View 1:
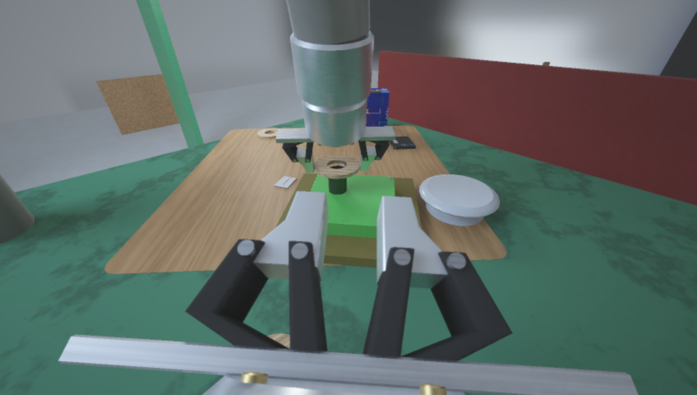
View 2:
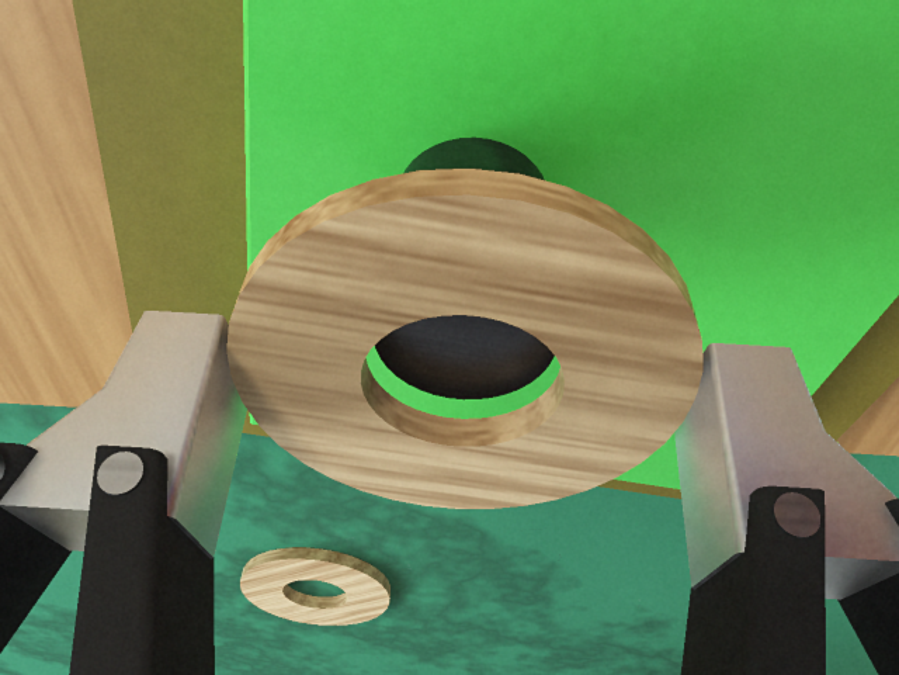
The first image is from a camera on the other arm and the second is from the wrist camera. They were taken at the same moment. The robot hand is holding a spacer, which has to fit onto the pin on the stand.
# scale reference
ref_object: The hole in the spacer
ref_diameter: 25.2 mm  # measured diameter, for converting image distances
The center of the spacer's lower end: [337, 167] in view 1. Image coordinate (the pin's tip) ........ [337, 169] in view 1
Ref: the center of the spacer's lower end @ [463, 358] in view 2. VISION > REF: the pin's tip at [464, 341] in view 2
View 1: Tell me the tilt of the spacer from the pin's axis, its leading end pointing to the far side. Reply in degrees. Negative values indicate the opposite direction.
0
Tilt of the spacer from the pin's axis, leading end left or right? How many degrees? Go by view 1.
0 deg
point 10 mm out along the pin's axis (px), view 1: [336, 162]
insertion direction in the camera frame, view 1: [0.01, 0.83, 0.55]
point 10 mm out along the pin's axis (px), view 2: [461, 401]
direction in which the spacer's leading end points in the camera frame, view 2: [0.05, -0.72, 0.69]
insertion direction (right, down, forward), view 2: [0.05, -0.72, 0.69]
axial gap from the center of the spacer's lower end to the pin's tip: 3.1 mm
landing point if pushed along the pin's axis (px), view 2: [464, 341]
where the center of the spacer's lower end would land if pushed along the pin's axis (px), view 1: [337, 169]
